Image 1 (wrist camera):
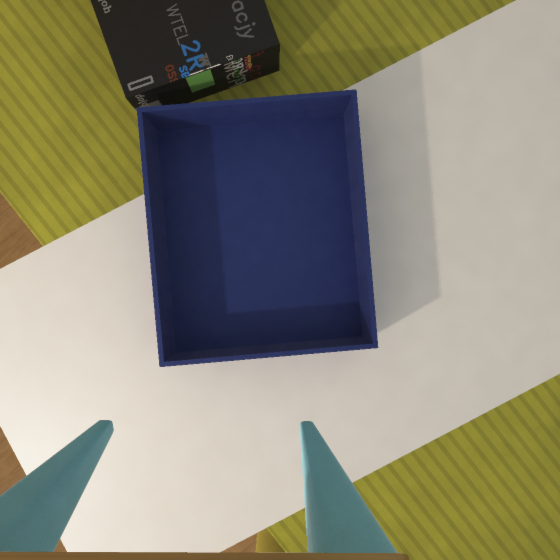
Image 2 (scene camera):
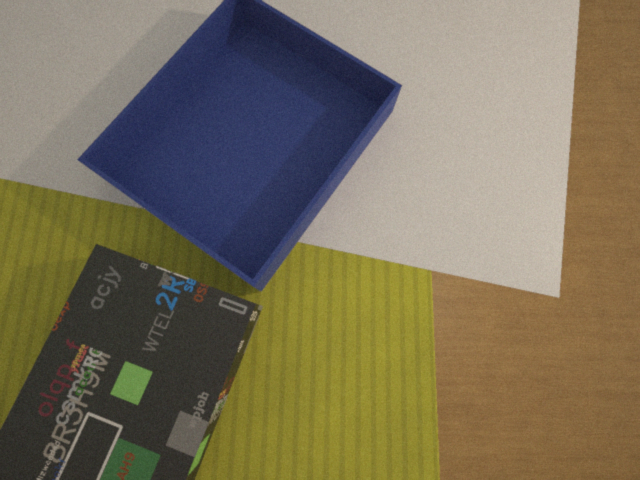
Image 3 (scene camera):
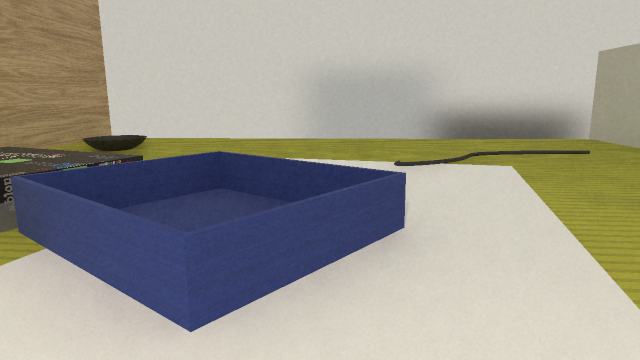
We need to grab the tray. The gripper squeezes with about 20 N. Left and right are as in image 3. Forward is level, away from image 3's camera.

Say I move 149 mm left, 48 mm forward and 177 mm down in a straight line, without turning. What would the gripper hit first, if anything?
Nothing
